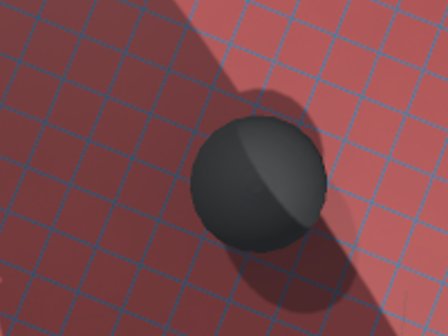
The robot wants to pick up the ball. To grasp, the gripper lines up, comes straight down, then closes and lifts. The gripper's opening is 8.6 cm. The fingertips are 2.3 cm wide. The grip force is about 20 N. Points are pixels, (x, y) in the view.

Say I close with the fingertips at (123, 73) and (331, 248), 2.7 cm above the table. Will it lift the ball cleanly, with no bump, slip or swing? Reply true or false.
true
